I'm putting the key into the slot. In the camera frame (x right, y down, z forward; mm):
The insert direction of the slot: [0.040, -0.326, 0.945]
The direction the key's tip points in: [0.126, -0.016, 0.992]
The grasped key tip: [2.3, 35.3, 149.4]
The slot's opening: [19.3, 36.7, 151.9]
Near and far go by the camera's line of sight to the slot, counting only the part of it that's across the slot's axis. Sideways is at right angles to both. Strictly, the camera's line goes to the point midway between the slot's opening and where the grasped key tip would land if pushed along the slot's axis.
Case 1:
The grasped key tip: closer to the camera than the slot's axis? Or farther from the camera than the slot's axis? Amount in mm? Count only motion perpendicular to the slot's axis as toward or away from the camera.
3 mm closer
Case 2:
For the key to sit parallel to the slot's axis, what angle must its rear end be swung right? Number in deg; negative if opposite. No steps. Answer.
+4
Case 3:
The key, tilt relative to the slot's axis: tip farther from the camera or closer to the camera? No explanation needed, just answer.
farther
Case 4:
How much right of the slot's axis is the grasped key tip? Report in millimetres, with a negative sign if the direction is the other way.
-17
